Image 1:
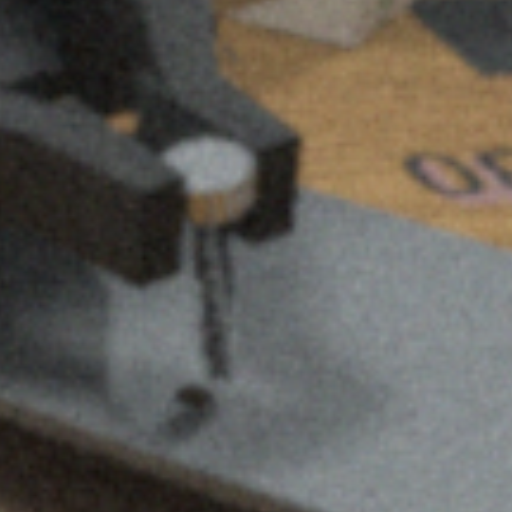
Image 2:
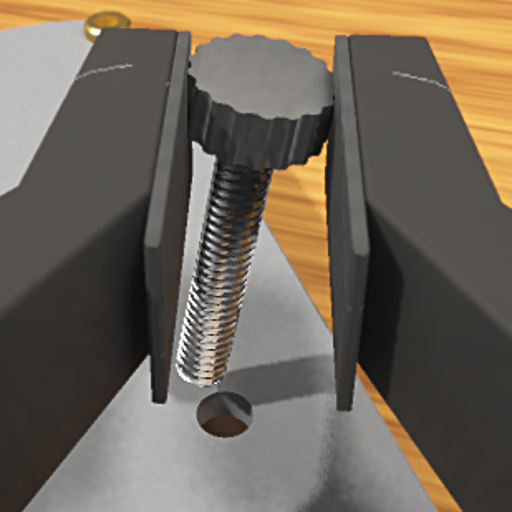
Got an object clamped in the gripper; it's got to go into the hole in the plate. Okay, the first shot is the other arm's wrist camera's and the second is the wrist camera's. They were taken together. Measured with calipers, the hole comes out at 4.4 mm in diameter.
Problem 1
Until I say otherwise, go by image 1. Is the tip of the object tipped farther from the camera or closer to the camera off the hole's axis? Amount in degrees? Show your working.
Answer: If it were straight, the object would be seen about 56° from end-on
It's seen about 51° from end-on
Its rear end leans 56 - 51 = 5° closer to the camera, so its tip points farther from the camera
So: farther, 5°
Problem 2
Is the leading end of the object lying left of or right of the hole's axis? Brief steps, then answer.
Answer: Tip at (220, 371), hole at (195, 395)
Gap along the axis ≈ 3.2 mm
Pushed straight in, it lands at (218, 396)
Its miss has a component of 23.1 px right
Scale that way ≈ 9.3 px/mm
Offset = 23.1 / 9.3 = 2.5 mm
So: right
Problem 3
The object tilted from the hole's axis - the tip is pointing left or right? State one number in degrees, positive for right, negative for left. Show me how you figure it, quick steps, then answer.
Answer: Tip at (220, 371)
20 mm back along its center line: (209, 220)
If it were straight, that would be at (232, 209)
The difference has a component of 22.4 px left
At about 9.8 px/mm, that's 22.4 / 9.8 = 2.3 mm
Its rear end leans asin(2.3 / 20) = 7° that way, so its tip points right
So: 7
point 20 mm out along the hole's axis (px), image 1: (206, 235)
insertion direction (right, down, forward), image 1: [-0.01, 0.81, 0.59]
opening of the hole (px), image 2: (224, 414)
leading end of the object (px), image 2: (200, 368)
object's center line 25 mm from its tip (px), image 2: (258, 97)
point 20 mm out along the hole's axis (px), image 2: (226, 210)
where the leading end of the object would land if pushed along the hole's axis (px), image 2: (201, 396)
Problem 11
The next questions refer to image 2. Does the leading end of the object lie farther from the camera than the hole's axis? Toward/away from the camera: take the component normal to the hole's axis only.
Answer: yes
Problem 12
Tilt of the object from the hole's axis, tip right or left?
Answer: left
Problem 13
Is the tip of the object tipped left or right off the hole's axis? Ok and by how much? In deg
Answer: left, 9°
